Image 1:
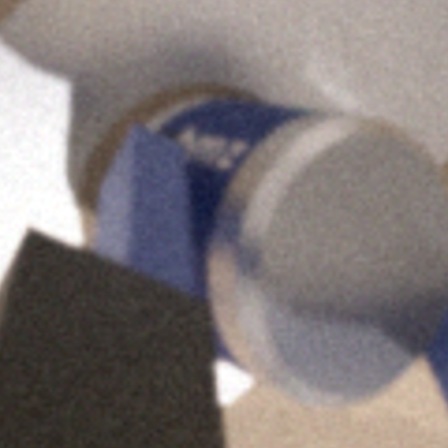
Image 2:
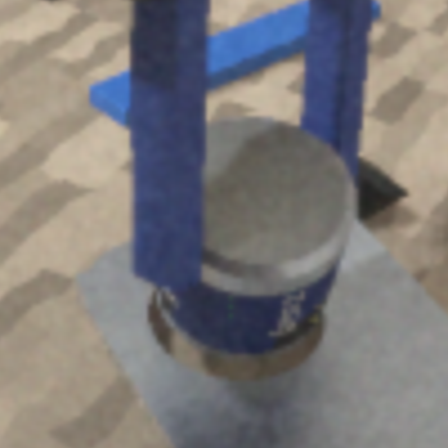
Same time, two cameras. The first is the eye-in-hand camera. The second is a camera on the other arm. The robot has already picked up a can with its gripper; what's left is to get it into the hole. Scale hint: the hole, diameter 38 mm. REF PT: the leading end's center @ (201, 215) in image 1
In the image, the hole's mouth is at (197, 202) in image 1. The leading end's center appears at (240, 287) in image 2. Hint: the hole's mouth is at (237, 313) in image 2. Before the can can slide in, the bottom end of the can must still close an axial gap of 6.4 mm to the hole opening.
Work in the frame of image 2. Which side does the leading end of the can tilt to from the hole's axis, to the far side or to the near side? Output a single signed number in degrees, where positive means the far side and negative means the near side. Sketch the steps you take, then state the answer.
If it were straight, the can would be seen about 46° from end-on
It's seen about 29° from end-on
Its tail end leans 46 - 29 = 17° to the near side, so its leading end points to the far side
Answer: 17
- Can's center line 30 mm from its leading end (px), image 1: (327, 252)
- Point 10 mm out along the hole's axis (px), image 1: (215, 222)
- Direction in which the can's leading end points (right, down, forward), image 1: [-0.55, 0.03, 0.83]
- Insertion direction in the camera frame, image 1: [-0.29, -0.09, 0.95]
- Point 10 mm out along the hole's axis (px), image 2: (240, 279)
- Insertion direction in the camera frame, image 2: [-0.06, 0.71, 0.70]
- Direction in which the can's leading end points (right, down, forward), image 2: [-0.08, 0.46, 0.88]
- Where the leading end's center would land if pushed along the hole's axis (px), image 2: (238, 309)
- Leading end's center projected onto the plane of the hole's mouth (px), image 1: (189, 202)
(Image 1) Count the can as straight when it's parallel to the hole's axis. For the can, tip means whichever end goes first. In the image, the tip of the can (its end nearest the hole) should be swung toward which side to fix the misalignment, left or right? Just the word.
right
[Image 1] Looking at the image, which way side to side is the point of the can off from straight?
Left
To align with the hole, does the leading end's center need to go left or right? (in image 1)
Right
